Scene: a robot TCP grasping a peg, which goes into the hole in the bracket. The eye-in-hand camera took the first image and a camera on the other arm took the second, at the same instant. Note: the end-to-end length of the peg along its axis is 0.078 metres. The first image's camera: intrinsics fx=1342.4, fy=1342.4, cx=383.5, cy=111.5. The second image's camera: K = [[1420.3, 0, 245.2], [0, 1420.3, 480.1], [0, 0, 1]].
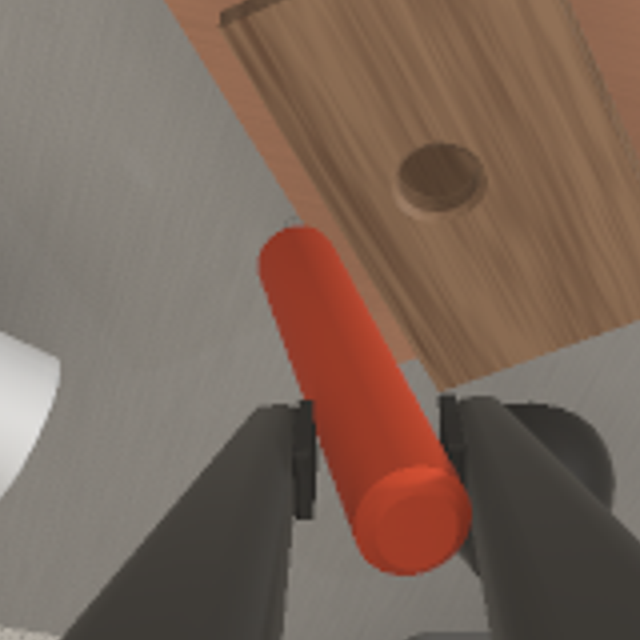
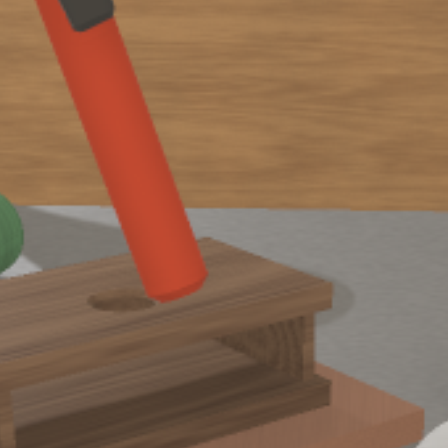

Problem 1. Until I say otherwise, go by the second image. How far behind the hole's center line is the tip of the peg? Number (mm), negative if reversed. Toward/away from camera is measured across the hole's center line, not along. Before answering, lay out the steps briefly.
The second image: leading end at (181, 294), hole at (124, 299)
The first image: leading end at (295, 259), hole at (438, 183)
Let g be the gap along the axis, d the offset away from the second image's camera, and s the offset to the right in the second image
s ≈ 11.3 mm
In the second image it looks 0.7 mm out along the axis: 0.95 g + 0.31 d - 0.01 s = 0.7
In the first image it looks -23.4 mm across the axis (right is positive): 0.97 d - 0.24 s = -23.4
Solving: g = 7.8 mm, d = -21.3 mm
Final answer: -21.3
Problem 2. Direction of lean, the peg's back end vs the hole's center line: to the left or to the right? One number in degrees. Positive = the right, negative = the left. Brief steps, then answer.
Leading end at (181, 294)
30 mm back along its center line: (124, 141)
If it were straight, that would be at (176, 135)
The difference has a component of 51.8 px to the left
At about 5.49 px/mm, that's 51.8 / 5.49 = 9.4 mm
Its back end leans asin(9.4 / 30) = 18° that way, so its leading end points to the right
Final answer: -18
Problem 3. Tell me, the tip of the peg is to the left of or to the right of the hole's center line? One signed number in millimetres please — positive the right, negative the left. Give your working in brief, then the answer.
Leading end at (181, 294), hole at (124, 299)
Gap along the axis ≈ 7.6 mm
Pushed straight in, it lands at (182, 332)
Its miss has a component of 56.9 px to the right
Scale that way ≈ 5.04 px/mm
Offset = 56.9 / 5.04 = 11.3 mm
Final answer: 11.3
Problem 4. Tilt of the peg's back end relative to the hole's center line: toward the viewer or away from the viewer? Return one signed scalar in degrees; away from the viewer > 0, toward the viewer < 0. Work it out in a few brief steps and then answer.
If it were straight, the peg would be seen about 72° from end-on
It's seen about 81° from end-on
Its back end leans 81 - 72 = 9° away from the viewer, so its leading end points toward the viewer
Final answer: 9
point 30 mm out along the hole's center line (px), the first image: (453, 308)
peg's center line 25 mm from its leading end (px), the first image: (323, 322)
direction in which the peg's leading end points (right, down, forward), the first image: [-0.22, -0.24, 0.95]
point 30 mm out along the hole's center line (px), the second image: (116, 153)
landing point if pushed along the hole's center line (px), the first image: (296, 229)
